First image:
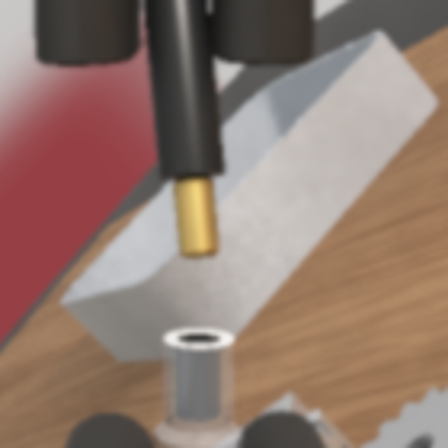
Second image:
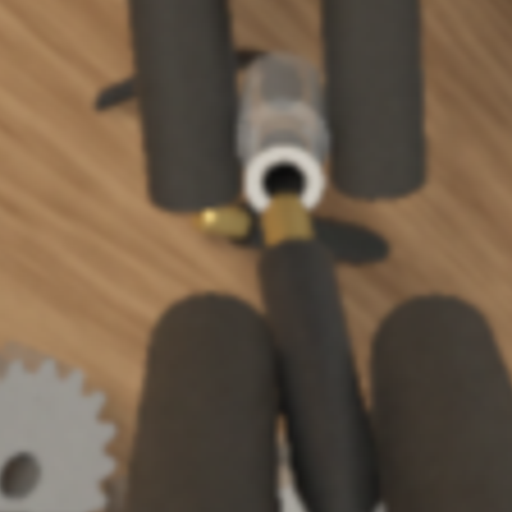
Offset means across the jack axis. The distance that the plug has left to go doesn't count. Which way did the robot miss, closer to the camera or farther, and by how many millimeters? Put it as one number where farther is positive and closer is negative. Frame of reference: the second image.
-1.3 mm
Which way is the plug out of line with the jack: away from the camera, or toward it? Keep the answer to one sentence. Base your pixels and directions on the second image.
It is out of line toward the camera.
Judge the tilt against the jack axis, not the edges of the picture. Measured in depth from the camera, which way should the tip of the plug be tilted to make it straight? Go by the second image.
Away from the camera
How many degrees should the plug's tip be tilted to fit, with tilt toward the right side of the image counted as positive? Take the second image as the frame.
6°
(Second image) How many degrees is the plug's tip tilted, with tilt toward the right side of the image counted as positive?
-6°
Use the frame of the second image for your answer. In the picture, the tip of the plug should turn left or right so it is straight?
right
